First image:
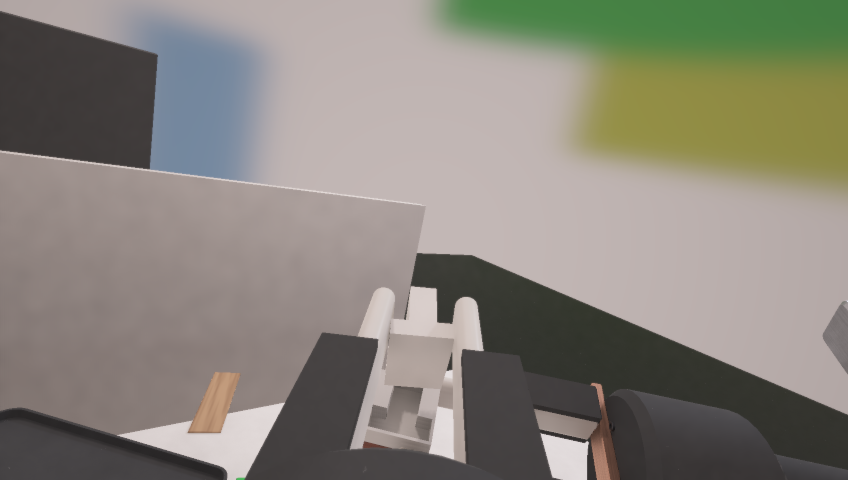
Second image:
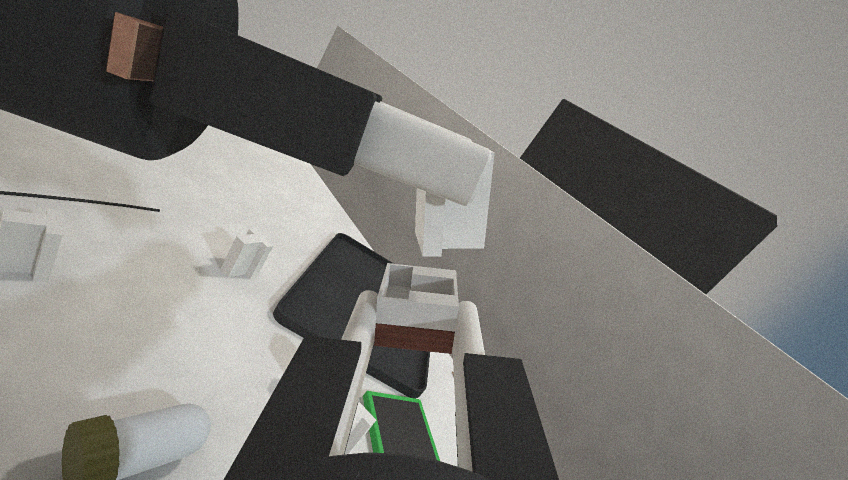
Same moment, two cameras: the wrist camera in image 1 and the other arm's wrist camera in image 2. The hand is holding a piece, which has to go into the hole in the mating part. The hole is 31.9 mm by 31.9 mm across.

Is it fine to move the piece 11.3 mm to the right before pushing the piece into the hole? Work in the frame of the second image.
Not yet. That move goes the wrong way. Tilt the piece's back end 3 degrees to the right, pivoting on its leading end. Twist it 10 degrees clockwise, as seen from its back end. Shift the piece 11.3 mm to the left. Then slide it straight in.
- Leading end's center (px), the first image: [413, 362]
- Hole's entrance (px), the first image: [404, 404]
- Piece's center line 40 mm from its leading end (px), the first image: [422, 312]
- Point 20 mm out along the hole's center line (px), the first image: [408, 382]
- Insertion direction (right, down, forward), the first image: [-0.13, 0.79, 0.60]
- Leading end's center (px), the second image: [449, 243]
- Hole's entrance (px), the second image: [420, 282]
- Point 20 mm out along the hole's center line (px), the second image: [424, 243]
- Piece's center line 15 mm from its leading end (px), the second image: [452, 210]
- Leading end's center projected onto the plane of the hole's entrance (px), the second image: [444, 285]
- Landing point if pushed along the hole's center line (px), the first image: [409, 385]
